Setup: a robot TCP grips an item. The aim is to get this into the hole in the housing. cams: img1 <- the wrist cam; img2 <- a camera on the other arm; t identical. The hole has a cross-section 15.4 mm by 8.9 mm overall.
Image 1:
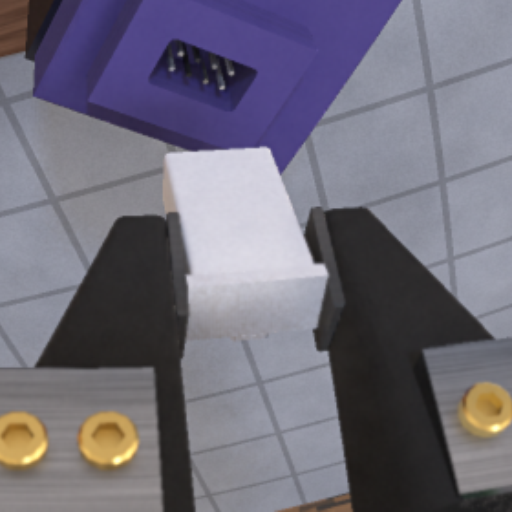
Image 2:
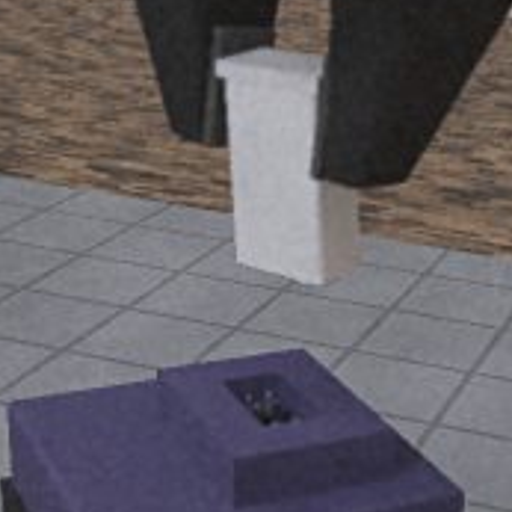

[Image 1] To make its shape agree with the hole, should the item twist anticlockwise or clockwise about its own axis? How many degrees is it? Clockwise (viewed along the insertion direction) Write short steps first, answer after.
Across its tip, its midline runs from (162, 176) to (267, 170)
Matched to the hole, that would run from (168, 158) to (260, 188)
So it's rolled about 25° anticlockwise
Answer: Clockwise, 25°
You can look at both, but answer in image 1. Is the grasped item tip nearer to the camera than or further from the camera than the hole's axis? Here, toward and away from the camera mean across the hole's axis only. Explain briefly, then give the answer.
Image 1: tip at (215, 173), hole at (203, 76)
Image 2: tip at (298, 266), hole at (271, 398)
Let g be the gap along the axis, d the offset away from image 1's camera, and s the offset to the right in image 1
s ≈ -1.2 mm
In image 1 it looks 13.7 mm out along the axis: 0.58 g + 0.82 d + 0.01 s = 13.7
In image 2 it looks 17.5 mm out along the axis: 0.91 g + 0.38 d + 0.2 s = 17.5
Solving: g = 17.8 mm, d = 4.2 mm
Answer: Further
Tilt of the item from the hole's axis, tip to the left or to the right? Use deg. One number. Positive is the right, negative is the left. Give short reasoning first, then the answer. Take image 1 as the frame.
Tip at (215, 173)
20 mm back along its center line: (244, 269)
If it were straight, that would be at (236, 276)
The difference has a component of 8.7 px to the right
At about 8.1 px/mm, that's 8.7 / 8.1 = 1.1 mm
Its back end leans asin(1.1 / 20) = 3° that way, so its tip points to the left
Answer: -3
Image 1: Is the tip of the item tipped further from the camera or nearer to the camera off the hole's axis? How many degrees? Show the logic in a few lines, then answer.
Tip at (215, 173)
20 mm back along its center line: (244, 269)
If it were straight, that would be at (236, 276)
The difference has a component of 5.5 px nearer to the camera
At about 5.37 px/mm, that's 5.5 / 5.37 = 1.0 mm
Its back end leans asin(1.0 / 20) = 3° that way, so its tip points further from the camera
Answer: Further, 3°
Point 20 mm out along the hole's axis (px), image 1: (221, 159)
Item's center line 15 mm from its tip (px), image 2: (293, 156)
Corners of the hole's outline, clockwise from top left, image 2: (220, 380), (279, 371), (325, 416), (263, 427)
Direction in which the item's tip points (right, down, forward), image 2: [0.01, 0.91, 0.42]
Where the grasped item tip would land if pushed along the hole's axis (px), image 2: (293, 389)
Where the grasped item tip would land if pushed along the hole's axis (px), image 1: (200, 99)
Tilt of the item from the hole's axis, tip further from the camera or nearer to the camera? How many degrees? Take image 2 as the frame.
Further, 1°
